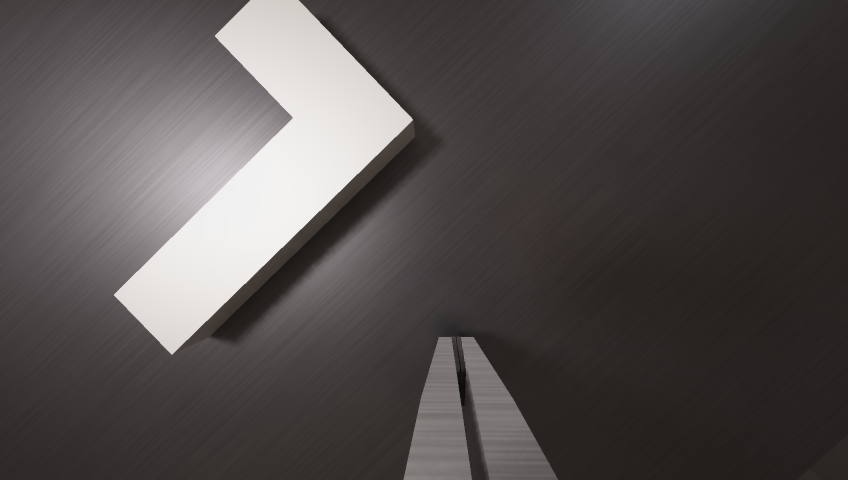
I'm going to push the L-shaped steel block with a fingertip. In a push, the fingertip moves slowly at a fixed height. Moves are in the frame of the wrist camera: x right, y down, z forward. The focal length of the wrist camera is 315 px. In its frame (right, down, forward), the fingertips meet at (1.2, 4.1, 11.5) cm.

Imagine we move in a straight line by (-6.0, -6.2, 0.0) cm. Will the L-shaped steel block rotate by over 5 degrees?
No.

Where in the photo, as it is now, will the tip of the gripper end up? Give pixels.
(290, 182)

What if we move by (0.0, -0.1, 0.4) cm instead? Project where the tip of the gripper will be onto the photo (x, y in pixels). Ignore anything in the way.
(454, 345)

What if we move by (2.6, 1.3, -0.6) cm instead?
(531, 396)
